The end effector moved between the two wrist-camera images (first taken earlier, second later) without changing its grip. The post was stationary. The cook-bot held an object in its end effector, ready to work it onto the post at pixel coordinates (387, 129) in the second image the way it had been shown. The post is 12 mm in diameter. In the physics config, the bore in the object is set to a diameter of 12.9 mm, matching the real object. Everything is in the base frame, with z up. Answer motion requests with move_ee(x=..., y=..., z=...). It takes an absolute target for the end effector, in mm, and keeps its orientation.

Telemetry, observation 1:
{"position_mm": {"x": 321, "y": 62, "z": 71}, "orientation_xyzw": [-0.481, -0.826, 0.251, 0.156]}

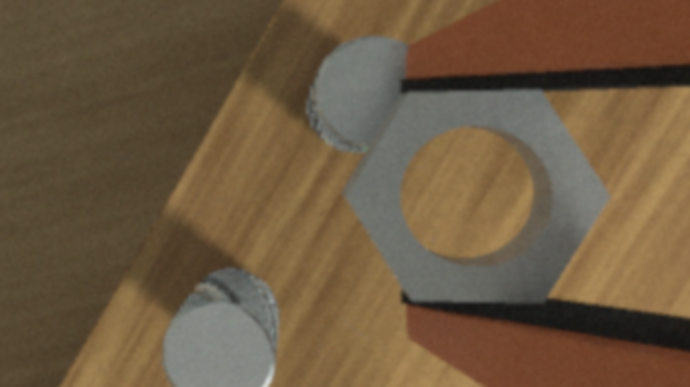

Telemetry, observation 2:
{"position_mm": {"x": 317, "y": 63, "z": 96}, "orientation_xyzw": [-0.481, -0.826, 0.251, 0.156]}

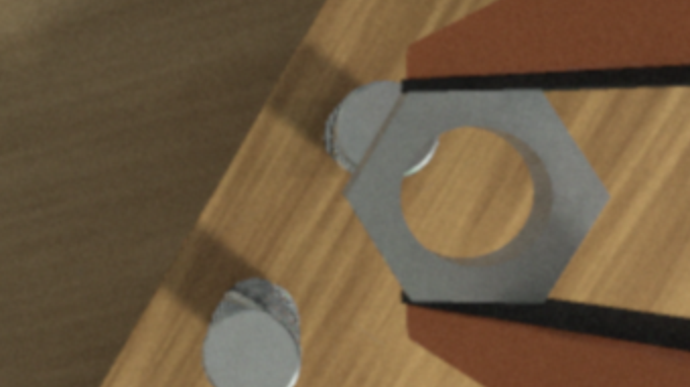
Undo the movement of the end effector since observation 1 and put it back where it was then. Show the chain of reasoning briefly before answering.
Now at {"x": 317, "y": 63, "z": 96}
Move by {"x": 4, "y": -1, "z": -25}
x: 317 + 4 = 321
y: 63 - 1 = 62
z: 96 - 25 = 71
Final answer: move_ee(x=321, y=62, z=71)
